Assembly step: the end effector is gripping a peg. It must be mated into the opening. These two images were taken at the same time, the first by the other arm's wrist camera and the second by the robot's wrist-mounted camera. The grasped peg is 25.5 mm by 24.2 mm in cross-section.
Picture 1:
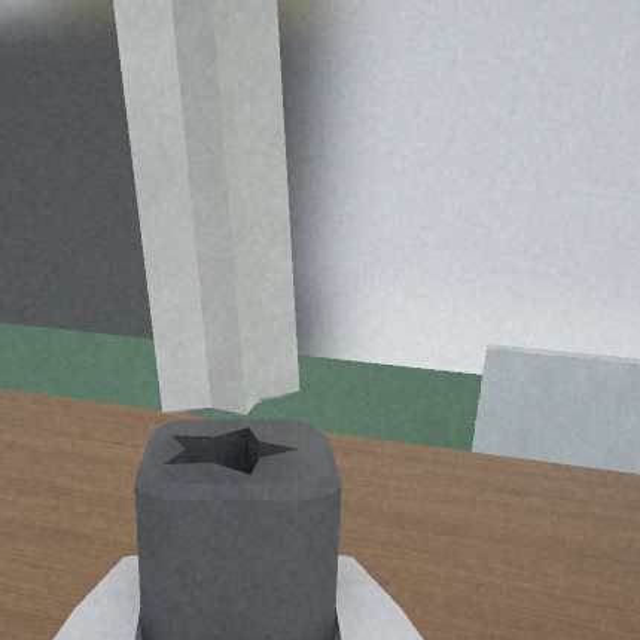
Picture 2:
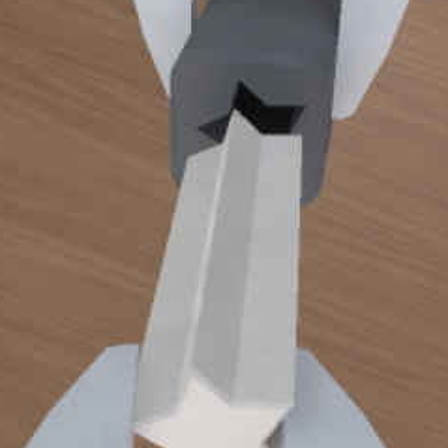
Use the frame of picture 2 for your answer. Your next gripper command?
Tilt the peg's tail end 5° left, pivoting on its tip. Twist it 3° counterclockwise, as seen from its tail end. Shift the peg 2.4 mm toward the camera. Then push it straight in.
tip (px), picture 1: (227, 399)
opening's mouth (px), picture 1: (226, 449)
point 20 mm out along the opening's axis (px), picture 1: (226, 342)
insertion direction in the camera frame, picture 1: [0.00, 0.94, 0.33]
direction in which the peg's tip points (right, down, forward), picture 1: [0.08, 0.94, 0.34]
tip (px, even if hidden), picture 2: (249, 161)
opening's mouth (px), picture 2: (255, 133)
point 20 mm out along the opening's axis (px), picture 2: (242, 175)
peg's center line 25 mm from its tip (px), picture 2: (241, 219)
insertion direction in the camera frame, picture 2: [0.18, -0.53, 0.83]
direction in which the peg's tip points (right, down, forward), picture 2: [0.10, -0.53, 0.84]
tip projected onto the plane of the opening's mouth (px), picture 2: (254, 143)
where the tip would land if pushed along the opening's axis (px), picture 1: (227, 444)
